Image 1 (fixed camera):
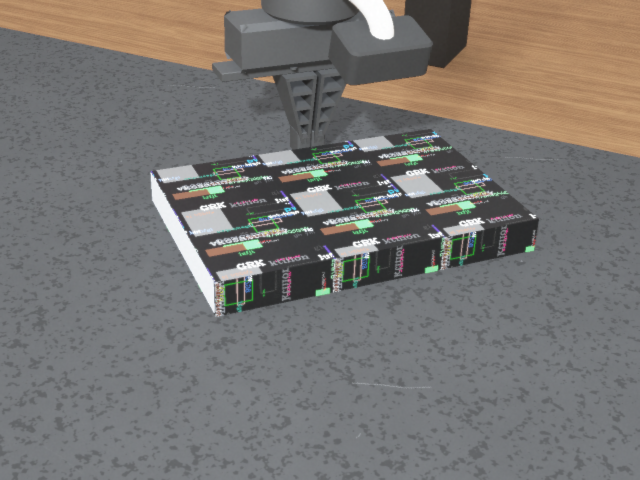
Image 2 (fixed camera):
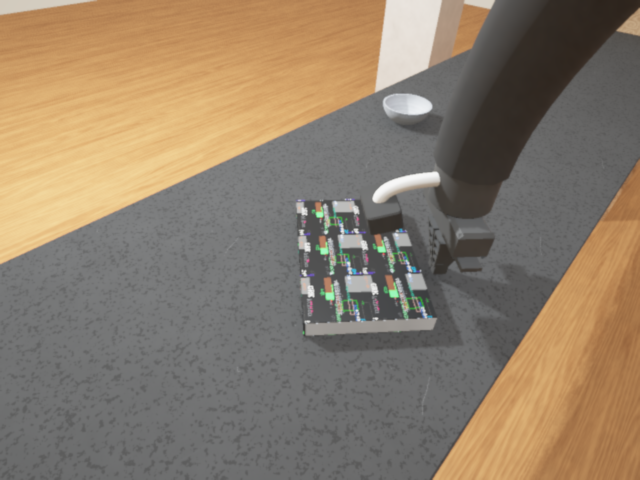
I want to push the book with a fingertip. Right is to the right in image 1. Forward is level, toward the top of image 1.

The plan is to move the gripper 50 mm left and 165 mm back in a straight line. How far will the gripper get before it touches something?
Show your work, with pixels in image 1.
Path of the gripper's tip: (307, 149) to (217, 271)
Height above the table: 6 mm to 6 mm
After 25 mm, a finger hits the book at (307, 147).
Answer: About 25 mm
